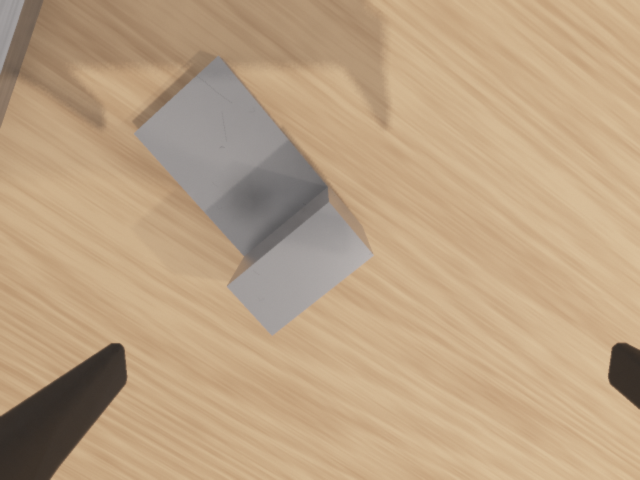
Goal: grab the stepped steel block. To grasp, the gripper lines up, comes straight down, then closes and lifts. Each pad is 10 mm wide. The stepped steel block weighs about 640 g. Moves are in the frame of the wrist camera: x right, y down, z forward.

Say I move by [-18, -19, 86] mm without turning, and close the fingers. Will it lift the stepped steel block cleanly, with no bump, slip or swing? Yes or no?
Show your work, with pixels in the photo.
Open fingertips: [163, 261] and [437, 261]
Their height above the table: 22 mm
Way in: clear.
The fingers overlap it by 27 mm from their tips.
Width at the pads: 44 mm
Once gripped, the pads press on it about 15° from head-on.
Weight: about 640 g
Center of mass: [277, 219], 17 mm horizontally from the middle of where it's gripped
That's more twist than the pads can resist.
Answer: No
